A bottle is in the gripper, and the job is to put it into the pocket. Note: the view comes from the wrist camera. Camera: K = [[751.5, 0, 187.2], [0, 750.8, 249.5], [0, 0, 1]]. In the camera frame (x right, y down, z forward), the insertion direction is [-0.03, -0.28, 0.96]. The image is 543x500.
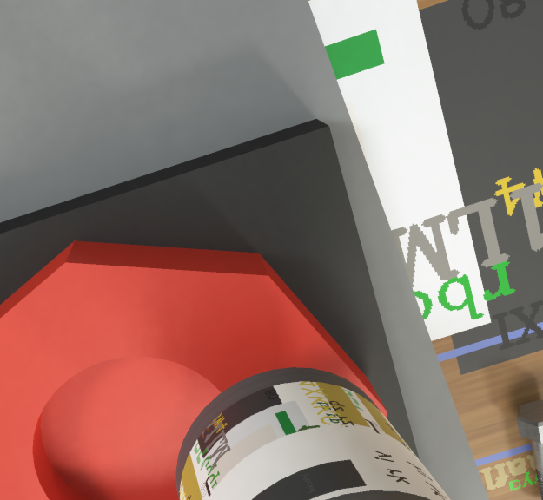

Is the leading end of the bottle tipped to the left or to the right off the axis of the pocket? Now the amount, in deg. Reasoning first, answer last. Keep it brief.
Leading end at [282, 462]
10 mm back along its center line: [294, 488]
If it were straight, that would be at [289, 488]
The difference has a component of 5.2 px to the right
At about 4.65 px/mm, that's 5.2 / 4.65 = 1.1 mm
Its tail end leans asin(1.1 / 10) = 6° that way, so its leading end points to the left
Answer: 6 degrees left
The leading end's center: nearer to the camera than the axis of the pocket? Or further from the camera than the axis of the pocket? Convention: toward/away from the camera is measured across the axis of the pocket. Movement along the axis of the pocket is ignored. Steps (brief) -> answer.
Leading end at [282, 462], pocket at [138, 453]
Gap along the axis ≈ 19.1 mm
Pushed straight in, it lands at [271, 420]
Its miss has a component of 18.8 px nearer to the camera
Scale that way ≈ 3.51 px/mm
Offset = 18.8 / 3.51 = 5.4 mm
Answer: nearer
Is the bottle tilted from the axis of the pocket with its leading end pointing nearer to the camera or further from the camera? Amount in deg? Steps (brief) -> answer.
Leading end at [282, 462]
10 mm back along its center line: [294, 488]
If it were straight, that would be at [289, 488]
The difference has a component of 1.0 px further from the camera
At about 4.03 px/mm, that's 1.0 / 4.03 = 0.2 mm
Its tail end leans asin(0.2 / 10) = 1° that way, so its leading end points nearer to the camera
Answer: 1 degree nearer
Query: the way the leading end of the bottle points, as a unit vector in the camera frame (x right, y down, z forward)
[-0.14, -0.29, 0.95]
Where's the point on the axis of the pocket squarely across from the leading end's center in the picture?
[135, 497]
